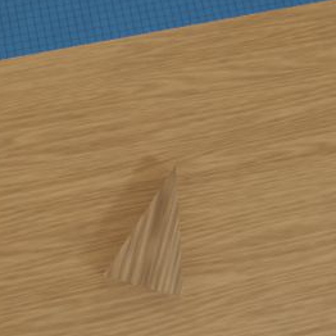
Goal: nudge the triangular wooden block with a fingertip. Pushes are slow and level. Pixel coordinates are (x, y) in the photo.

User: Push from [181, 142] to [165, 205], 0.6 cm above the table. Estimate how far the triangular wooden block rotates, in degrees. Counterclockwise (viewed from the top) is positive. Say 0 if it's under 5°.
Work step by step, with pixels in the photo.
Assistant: In the photo, it goes mostly down.
The center of mass is at [153, 245].
The push's line passes through the center of mass.
Pushing down, through the center of mass, slides it with almost no turn.
Answer: 0
